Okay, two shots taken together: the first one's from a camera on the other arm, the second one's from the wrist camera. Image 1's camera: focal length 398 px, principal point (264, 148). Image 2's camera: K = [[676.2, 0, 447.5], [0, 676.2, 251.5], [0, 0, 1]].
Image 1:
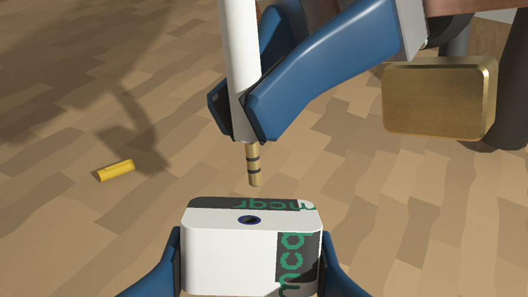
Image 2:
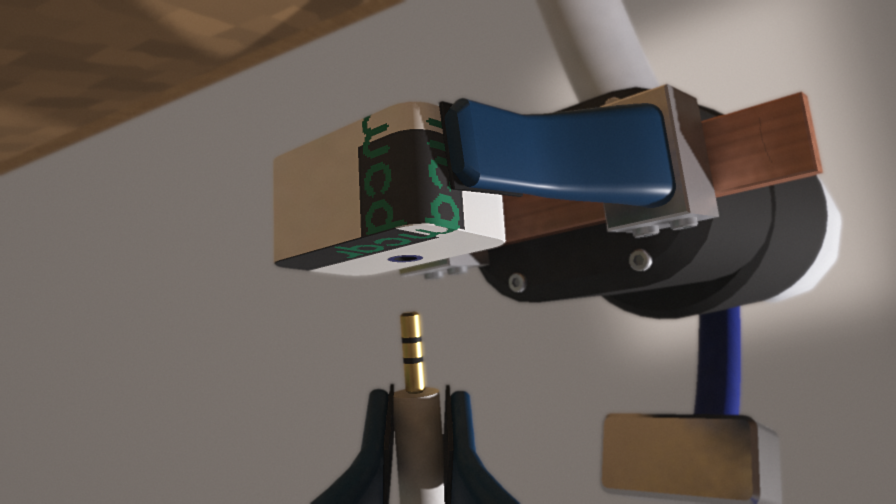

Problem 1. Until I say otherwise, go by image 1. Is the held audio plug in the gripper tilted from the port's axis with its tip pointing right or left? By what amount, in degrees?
7.4° right
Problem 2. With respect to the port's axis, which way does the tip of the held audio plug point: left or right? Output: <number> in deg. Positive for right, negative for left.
7.4
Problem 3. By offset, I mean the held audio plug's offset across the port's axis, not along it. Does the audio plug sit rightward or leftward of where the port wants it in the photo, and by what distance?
Rightward, 1 mm
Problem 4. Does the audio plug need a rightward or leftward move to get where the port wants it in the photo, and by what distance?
Leftward, 1 mm
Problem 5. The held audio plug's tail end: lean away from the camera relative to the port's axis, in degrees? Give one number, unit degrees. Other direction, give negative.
-10.1
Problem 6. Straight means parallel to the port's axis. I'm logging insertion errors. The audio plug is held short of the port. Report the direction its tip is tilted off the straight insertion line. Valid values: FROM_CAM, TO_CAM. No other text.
FROM_CAM
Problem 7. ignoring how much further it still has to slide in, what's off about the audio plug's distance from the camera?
it's too far
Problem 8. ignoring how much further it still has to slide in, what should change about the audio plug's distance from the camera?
make it closer
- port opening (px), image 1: (249, 219)
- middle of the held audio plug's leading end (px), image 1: (255, 184)
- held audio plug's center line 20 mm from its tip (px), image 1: (248, 114)
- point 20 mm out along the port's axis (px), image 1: (252, 148)
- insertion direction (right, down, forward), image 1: [-0.04, 0.97, 0.23]
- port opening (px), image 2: (405, 258)
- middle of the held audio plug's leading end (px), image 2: (409, 312)
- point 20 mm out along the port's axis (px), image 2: (411, 372)
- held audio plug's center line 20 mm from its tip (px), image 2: (418, 426)
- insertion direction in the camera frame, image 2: [-0.06, -0.98, 0.20]
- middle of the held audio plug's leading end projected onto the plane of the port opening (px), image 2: (406, 256)
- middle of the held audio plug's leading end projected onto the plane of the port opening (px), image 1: (254, 218)
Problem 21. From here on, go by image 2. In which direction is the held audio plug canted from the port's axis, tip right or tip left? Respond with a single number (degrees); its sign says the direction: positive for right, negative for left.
-1.5
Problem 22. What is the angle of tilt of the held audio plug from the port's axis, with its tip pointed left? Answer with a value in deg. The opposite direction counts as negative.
1.5
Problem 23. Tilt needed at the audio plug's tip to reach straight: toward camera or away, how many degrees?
Away, 12.4°
